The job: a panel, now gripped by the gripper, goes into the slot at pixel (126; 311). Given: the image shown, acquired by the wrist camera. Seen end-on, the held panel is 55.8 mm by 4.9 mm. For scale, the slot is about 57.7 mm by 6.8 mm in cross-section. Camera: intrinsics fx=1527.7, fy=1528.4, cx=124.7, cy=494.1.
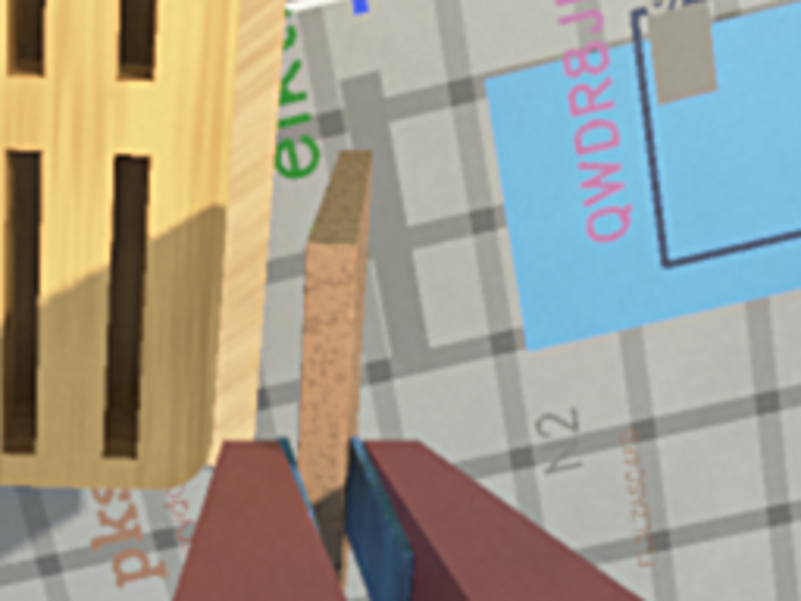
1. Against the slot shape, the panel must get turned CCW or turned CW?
CW
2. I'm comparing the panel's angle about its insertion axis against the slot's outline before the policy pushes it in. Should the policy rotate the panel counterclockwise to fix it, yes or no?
No.
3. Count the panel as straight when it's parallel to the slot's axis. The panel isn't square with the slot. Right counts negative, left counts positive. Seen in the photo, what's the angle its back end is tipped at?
10°
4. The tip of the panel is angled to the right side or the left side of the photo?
It is angled to the right side.
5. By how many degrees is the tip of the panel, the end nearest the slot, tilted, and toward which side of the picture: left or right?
10° to the right
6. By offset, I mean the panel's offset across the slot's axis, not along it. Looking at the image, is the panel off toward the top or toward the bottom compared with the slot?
It's off toward the top of the image.
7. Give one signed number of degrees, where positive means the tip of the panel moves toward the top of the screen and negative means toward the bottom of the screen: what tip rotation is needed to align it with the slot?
2
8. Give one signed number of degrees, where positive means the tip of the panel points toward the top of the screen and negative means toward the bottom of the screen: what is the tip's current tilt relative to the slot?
-2
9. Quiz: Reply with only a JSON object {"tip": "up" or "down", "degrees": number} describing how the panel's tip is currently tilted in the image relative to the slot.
{"tip": "down", "degrees": 2}
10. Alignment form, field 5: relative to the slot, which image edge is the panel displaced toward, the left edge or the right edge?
Right edge
